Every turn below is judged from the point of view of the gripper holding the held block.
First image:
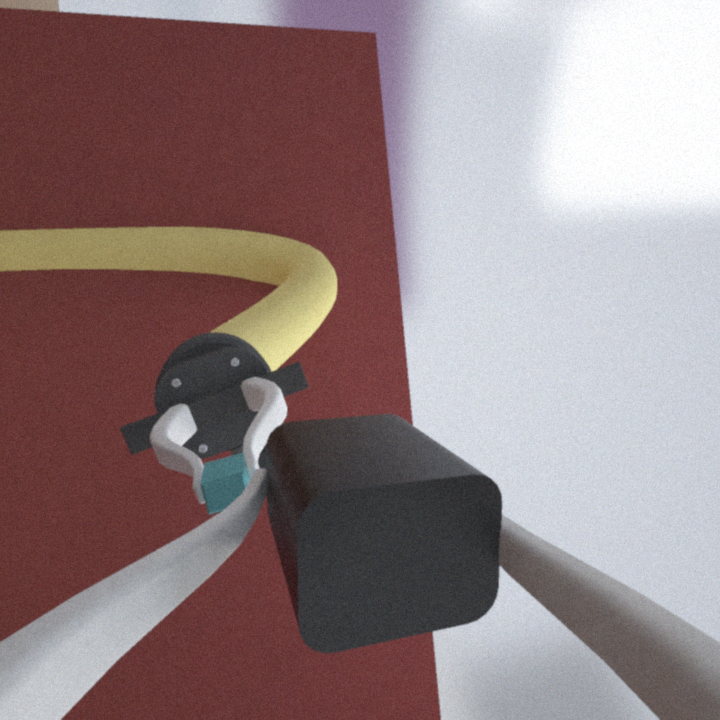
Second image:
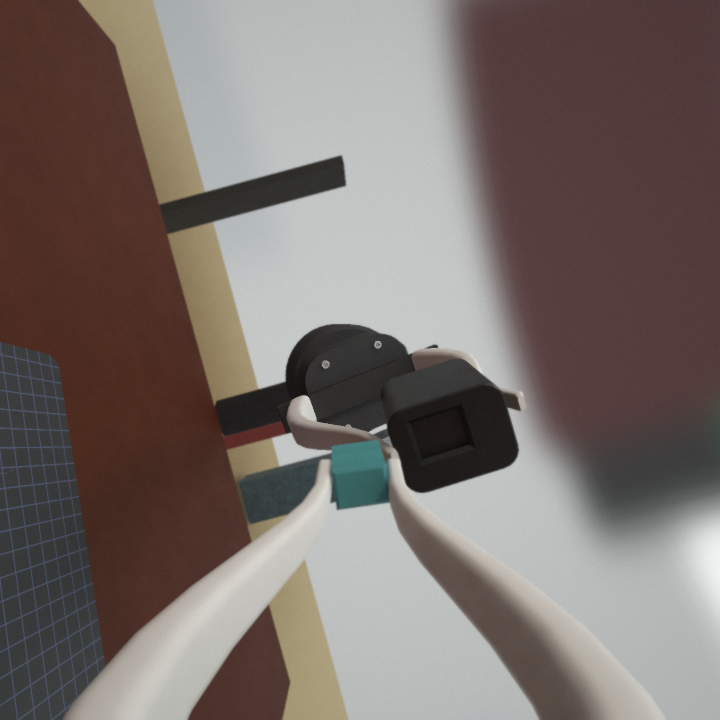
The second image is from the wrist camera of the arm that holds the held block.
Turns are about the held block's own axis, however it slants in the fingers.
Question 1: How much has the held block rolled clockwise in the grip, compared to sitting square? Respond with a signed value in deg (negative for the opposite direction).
-6.5
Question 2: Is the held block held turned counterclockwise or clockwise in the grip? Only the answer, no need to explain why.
Counterclockwise
